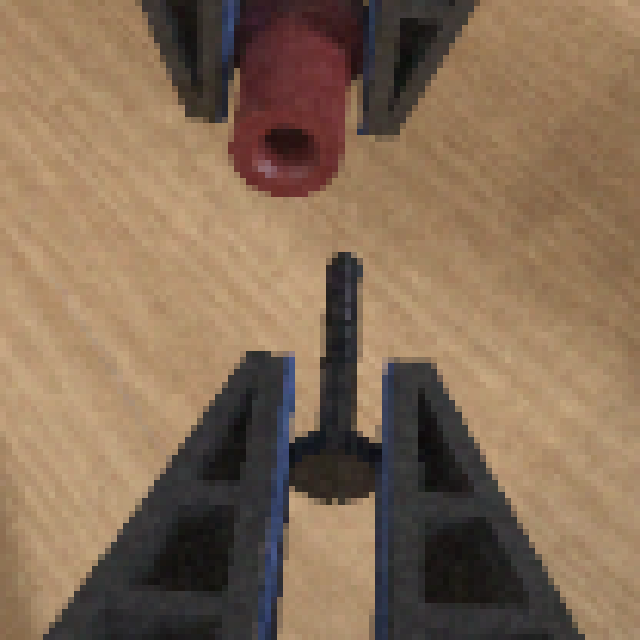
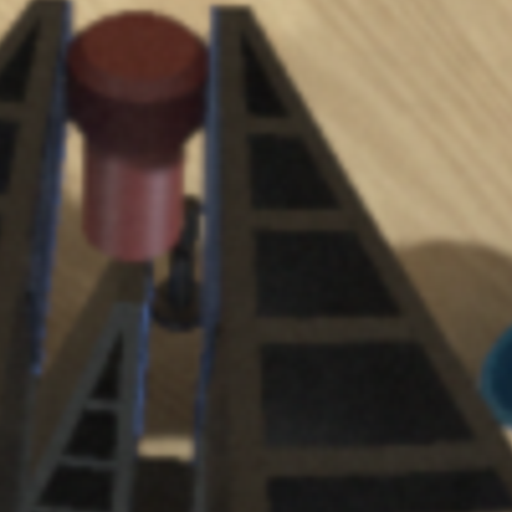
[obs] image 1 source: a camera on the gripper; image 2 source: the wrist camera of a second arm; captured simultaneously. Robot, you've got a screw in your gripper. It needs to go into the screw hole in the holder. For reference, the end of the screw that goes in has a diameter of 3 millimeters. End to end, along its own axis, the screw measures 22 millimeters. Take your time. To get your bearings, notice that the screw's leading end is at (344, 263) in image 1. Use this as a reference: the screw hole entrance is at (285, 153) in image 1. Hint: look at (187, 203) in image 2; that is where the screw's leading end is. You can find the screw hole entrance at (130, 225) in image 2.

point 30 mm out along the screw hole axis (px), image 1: (255, 412)
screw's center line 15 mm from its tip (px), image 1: (337, 404)
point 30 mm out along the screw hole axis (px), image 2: (123, 391)
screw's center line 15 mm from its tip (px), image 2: (181, 277)
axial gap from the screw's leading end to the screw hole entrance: 4.5 mm
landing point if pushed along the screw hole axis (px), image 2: (190, 174)
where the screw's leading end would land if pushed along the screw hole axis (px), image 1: (346, 230)
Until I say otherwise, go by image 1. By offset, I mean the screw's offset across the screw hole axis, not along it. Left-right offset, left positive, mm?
-5.8 mm
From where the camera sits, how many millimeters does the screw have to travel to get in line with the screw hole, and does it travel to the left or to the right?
5.8 mm, to the left
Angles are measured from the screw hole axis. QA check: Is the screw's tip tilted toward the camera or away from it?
The tip is tilted 7.0° toward the camera.
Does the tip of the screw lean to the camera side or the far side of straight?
It leans to the camera side, by 7.0°.
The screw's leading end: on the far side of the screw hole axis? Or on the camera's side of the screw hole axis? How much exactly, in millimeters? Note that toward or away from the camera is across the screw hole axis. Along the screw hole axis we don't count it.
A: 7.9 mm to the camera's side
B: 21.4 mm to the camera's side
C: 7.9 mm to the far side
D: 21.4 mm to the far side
C
